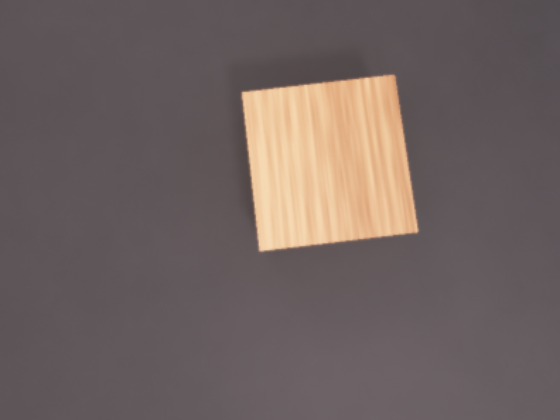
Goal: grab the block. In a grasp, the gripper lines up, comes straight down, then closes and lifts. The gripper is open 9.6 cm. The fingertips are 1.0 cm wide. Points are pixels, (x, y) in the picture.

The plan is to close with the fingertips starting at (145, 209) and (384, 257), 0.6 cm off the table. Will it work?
No.
